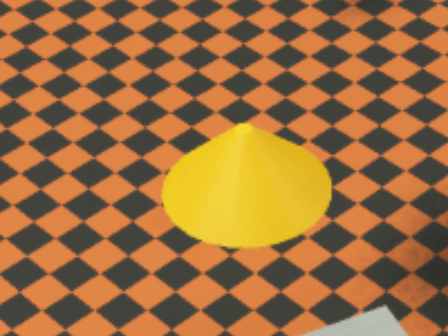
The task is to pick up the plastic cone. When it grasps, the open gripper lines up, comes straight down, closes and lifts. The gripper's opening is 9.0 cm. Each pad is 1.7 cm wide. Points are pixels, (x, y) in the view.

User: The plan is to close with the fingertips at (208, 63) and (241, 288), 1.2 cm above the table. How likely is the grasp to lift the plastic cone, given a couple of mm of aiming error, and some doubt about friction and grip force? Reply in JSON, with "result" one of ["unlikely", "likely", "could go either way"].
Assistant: {"result": "unlikely"}
